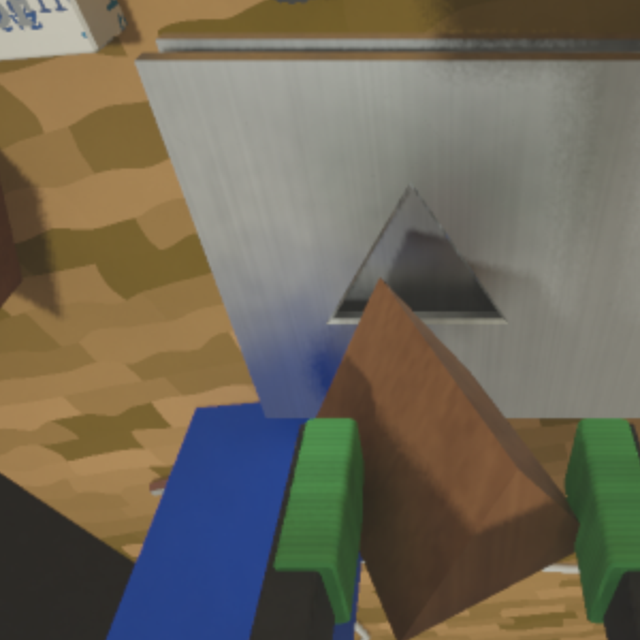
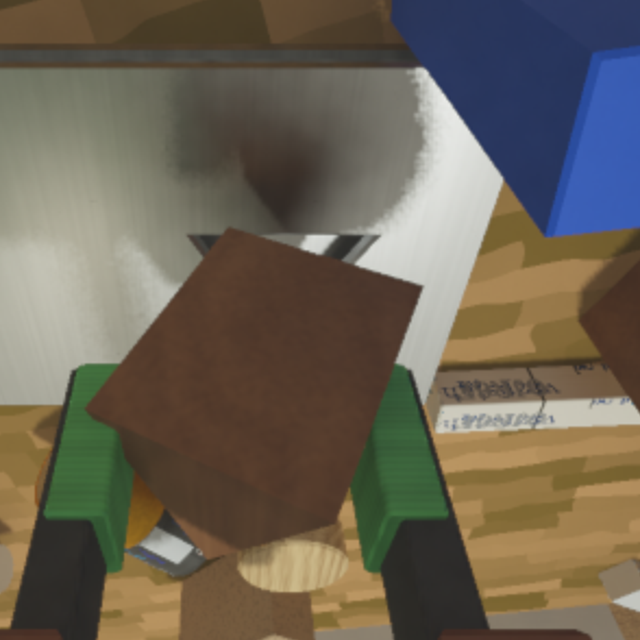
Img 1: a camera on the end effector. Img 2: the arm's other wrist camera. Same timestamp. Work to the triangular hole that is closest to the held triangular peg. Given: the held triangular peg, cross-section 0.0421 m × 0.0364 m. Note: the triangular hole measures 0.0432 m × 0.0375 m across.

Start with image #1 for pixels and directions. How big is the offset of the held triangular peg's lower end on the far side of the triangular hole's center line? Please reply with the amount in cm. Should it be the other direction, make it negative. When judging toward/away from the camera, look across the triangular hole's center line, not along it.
0.99

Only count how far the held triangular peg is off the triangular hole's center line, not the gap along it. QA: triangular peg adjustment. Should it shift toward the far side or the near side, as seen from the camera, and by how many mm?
Near side, 9.9 mm
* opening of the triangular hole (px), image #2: (280, 278)
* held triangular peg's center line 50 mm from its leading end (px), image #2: (208, 490)
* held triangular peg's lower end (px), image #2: (314, 296)
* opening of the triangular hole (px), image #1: (415, 283)
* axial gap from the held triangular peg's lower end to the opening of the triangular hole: 1.75 cm
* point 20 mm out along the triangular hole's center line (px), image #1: (412, 343)
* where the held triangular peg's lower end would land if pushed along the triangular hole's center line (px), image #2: (306, 248)
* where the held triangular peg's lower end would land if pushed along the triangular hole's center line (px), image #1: (394, 312)

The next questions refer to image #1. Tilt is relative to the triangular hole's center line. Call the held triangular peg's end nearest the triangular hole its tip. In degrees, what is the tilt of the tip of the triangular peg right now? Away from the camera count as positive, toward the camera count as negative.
+7°

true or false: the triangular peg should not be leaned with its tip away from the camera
true
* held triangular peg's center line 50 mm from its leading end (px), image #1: (502, 546)
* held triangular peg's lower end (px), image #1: (389, 364)

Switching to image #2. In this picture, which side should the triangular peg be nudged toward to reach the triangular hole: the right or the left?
It should be nudged toward the left.

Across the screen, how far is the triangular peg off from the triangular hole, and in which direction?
7.3 mm to the right
